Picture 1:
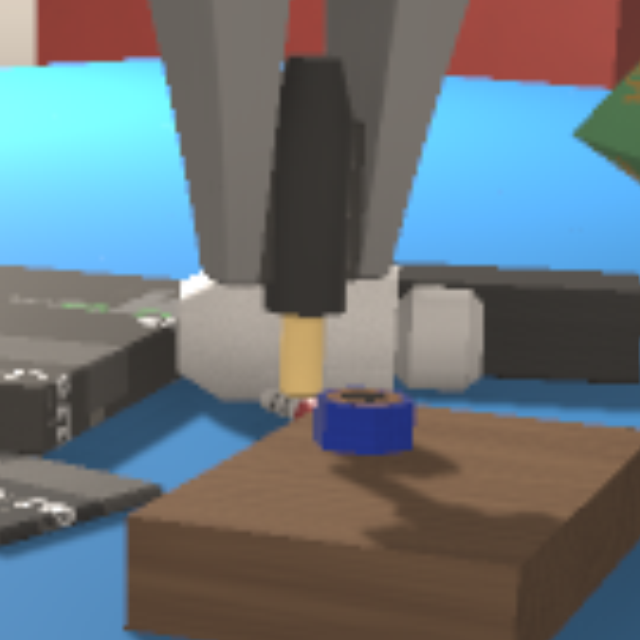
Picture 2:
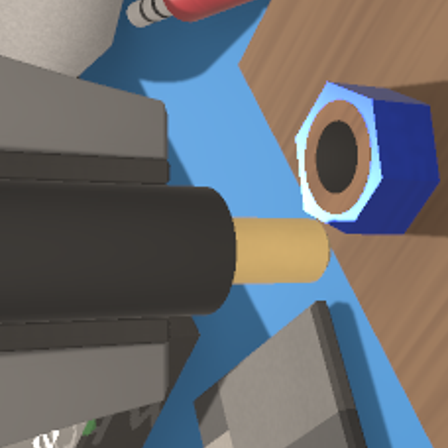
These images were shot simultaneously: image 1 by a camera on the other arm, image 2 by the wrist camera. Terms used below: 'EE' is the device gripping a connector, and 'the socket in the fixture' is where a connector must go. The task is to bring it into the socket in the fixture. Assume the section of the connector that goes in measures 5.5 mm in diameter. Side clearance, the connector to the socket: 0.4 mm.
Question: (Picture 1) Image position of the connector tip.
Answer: (300, 396)
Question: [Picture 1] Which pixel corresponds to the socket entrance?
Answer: (364, 397)
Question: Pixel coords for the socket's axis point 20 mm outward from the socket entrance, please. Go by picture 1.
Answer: (372, 238)
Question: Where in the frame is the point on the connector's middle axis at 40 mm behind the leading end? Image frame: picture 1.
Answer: (313, 70)
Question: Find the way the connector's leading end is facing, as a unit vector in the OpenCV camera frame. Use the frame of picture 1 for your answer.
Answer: [-0.03, 0.95, 0.32]
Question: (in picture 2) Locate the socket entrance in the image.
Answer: (336, 157)
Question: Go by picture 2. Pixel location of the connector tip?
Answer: (318, 250)
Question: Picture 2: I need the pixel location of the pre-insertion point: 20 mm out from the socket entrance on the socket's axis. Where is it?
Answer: (112, 143)
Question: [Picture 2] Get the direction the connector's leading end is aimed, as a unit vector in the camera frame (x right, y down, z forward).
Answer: [0.74, 0.00, 0.67]
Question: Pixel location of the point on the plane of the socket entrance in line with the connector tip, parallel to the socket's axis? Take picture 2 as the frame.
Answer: (319, 250)
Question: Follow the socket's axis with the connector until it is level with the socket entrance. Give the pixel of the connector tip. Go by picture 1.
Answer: (300, 397)
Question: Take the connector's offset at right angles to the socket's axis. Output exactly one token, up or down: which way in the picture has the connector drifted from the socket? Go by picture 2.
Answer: down
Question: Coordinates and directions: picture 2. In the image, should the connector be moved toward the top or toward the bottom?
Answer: Top
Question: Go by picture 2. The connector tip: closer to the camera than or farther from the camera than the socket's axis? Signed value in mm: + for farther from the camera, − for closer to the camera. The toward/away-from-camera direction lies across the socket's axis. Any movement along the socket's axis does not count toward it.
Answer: 2.2
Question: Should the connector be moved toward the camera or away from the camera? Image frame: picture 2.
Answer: toward the camera
